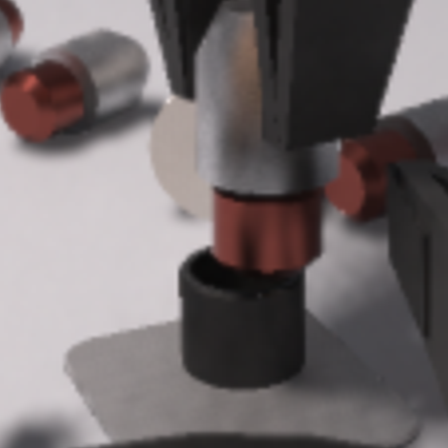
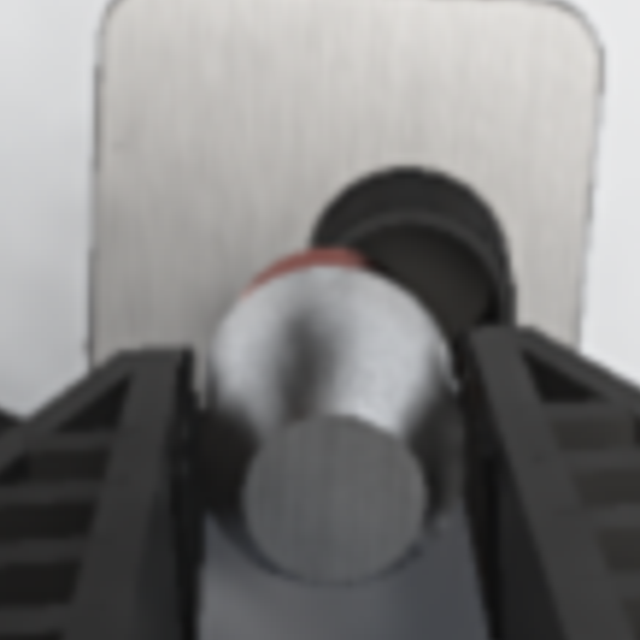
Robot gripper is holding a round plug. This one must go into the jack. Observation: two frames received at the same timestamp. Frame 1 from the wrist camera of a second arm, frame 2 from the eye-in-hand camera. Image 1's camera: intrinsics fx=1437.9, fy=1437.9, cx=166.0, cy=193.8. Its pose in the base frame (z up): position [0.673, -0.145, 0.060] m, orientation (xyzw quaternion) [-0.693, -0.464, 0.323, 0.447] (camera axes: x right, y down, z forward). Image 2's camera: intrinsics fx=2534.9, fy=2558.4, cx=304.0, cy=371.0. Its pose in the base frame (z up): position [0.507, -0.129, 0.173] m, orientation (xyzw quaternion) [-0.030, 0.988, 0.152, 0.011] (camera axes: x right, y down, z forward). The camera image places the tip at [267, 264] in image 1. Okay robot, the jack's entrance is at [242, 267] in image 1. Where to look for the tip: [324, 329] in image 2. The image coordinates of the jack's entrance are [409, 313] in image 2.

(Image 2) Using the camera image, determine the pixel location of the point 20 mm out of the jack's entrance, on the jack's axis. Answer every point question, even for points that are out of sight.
[411, 386]
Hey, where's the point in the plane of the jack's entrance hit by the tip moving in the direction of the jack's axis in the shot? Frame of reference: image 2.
[325, 317]
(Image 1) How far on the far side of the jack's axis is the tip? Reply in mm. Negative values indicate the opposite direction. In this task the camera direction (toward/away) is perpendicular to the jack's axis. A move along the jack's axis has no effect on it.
-6.1
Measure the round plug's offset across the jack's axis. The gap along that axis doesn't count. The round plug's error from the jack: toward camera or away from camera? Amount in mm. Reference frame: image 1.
Toward camera, 6.1 mm.
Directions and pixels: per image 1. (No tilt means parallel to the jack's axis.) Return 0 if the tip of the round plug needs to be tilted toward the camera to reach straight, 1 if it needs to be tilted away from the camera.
1
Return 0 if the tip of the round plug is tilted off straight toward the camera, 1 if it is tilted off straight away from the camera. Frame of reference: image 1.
0
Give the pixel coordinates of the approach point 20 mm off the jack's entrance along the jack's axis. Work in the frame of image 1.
[240, 138]
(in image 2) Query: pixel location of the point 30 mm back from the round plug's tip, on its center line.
[332, 463]
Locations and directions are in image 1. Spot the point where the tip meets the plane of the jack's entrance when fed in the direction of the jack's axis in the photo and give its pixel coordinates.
[267, 286]
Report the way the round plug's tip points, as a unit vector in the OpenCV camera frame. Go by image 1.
[0.02, 0.94, 0.34]
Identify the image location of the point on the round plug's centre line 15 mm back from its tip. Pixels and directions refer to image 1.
[267, 162]
